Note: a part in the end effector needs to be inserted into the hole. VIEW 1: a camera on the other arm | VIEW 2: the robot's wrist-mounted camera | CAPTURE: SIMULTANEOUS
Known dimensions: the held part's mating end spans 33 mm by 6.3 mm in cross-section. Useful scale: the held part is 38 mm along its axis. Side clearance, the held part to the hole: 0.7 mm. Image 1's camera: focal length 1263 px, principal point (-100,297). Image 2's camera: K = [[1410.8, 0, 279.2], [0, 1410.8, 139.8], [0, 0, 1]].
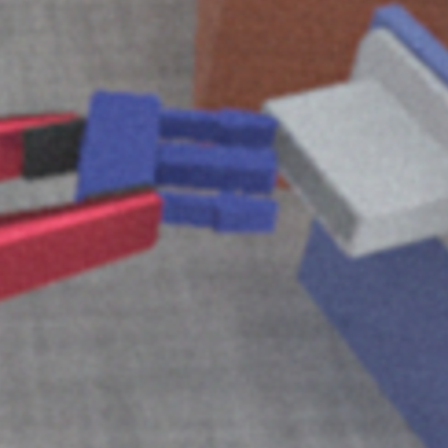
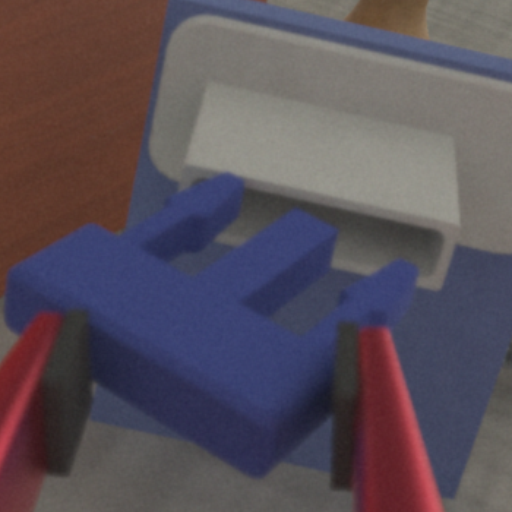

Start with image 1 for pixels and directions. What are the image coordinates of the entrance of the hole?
(305,177)
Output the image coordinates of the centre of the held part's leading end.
(275,173)
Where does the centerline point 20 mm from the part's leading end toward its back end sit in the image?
(171,165)
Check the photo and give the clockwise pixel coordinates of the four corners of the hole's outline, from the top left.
(266,110), (357,218), (348,248), (259,140)
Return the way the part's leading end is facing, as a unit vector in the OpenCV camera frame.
[0.98, 0.10, -0.18]
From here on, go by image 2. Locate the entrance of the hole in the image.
(314,228)
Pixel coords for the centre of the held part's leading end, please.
(314,237)
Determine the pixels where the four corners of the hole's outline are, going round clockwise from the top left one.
(192,175), (447,232), (432,280), (182,224)
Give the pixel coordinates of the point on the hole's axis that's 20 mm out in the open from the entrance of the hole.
(304,313)
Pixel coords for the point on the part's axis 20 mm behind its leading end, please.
(223,303)
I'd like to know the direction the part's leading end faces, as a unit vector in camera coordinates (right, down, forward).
[0.55, -0.33, 0.77]
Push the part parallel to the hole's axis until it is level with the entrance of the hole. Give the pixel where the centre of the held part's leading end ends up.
(317,208)
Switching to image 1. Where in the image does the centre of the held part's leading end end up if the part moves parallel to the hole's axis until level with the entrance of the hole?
(308,165)
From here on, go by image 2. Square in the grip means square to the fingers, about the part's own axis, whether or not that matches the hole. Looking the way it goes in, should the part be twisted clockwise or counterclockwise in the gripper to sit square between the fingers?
It should be twisted counterclockwise in the gripper.
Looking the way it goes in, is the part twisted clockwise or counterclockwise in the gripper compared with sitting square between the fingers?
It's twisted clockwise in the gripper.
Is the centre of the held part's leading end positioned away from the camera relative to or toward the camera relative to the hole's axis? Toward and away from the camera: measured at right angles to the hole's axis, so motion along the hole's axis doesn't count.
toward
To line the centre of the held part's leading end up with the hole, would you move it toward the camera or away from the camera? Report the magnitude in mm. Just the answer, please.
away, 3 mm
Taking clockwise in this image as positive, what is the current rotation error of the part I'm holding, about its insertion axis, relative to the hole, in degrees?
-2°
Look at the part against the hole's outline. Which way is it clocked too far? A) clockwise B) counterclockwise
B
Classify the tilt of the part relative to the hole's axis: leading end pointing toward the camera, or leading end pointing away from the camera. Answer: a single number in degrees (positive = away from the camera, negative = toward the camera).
+1
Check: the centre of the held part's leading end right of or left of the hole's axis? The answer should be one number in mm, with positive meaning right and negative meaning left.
0
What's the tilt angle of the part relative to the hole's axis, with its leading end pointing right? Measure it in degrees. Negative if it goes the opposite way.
+29
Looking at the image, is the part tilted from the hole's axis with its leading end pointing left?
no
